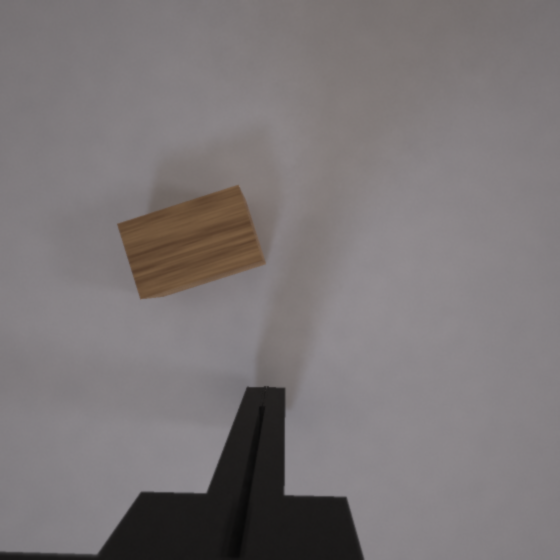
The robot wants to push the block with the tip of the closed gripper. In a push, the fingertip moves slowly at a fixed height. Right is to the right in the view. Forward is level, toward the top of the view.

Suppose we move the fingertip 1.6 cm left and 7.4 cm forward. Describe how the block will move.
It slides, and turns counterclockwise by about 55° (seen from above).
